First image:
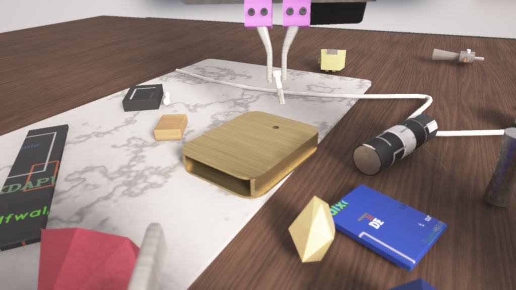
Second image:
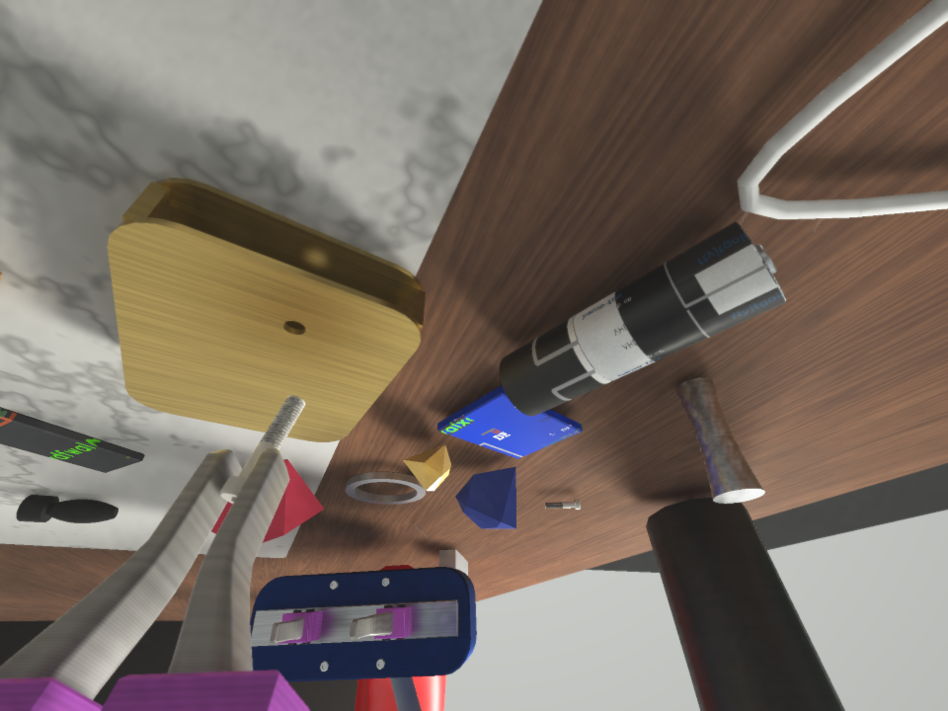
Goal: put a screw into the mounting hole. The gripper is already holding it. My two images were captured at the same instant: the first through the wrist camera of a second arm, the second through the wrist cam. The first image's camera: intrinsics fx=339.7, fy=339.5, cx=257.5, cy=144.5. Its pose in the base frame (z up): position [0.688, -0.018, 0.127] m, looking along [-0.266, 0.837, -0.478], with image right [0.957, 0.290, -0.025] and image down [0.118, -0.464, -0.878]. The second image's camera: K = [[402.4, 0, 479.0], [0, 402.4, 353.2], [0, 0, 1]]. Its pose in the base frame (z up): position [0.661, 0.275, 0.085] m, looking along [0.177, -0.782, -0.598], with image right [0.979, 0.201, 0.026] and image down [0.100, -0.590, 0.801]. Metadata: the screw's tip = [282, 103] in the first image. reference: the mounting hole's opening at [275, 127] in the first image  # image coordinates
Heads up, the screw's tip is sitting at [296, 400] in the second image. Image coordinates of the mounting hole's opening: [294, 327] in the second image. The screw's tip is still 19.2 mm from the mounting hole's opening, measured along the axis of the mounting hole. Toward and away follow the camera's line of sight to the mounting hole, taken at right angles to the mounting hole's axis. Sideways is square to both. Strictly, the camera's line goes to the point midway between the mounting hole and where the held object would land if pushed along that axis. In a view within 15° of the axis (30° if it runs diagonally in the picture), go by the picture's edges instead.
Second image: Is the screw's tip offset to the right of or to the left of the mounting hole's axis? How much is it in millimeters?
4.8 mm right
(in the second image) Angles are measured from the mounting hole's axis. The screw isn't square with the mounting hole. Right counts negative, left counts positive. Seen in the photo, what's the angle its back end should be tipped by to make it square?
-13°
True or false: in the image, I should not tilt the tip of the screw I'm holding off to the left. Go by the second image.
False
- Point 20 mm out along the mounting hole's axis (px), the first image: [275, 101]
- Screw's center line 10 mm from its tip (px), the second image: [272, 441]
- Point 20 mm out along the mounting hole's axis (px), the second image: [270, 400]
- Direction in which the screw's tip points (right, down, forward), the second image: [0.18, -0.72, 0.67]
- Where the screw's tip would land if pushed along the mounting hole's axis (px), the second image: [316, 331]
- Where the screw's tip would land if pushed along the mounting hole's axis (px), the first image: [282, 128]
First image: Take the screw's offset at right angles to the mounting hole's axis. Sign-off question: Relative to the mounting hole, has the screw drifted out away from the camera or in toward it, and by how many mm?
In toward the camera, 1.7 mm
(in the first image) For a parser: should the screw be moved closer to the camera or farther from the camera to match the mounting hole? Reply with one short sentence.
It should be moved farther from the camera.
